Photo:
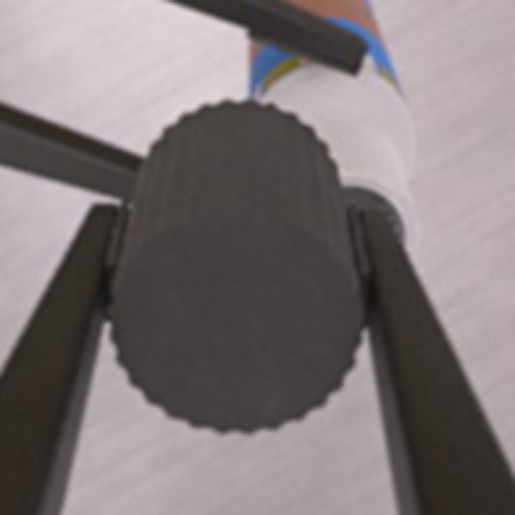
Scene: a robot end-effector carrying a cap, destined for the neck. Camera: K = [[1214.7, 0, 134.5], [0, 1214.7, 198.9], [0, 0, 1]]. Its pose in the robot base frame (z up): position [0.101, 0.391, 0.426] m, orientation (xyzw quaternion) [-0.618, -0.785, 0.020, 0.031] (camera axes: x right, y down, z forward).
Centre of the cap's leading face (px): [238, 195]
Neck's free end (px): [346, 239]
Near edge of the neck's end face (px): [342, 173]
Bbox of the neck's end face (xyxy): [274, 173, 419, 302]
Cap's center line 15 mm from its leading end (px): [236, 256]
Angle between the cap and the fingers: 0°
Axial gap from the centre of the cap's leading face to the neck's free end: 2 mm
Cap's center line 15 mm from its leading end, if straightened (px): [236, 256]
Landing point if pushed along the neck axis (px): [238, 188]
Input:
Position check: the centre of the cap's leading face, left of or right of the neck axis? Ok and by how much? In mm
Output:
11 mm left
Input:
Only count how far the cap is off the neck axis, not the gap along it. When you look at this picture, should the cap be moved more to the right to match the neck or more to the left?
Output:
right
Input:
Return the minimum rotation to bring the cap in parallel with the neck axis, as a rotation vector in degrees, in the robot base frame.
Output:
[0, 0, 0]
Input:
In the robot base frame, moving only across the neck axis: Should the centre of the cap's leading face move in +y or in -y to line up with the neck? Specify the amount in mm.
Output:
13 mm +y
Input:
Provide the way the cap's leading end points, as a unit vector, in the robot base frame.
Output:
[-0.47, 0.00, -0.88]
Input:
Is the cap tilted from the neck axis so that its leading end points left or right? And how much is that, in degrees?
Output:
0°
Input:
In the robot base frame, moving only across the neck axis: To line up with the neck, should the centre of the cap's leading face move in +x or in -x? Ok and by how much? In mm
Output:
3 mm +x
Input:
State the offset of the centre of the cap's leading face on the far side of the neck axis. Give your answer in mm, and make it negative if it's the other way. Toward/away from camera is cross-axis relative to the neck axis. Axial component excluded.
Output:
-7
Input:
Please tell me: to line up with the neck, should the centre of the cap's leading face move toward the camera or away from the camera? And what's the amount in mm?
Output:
7 mm away
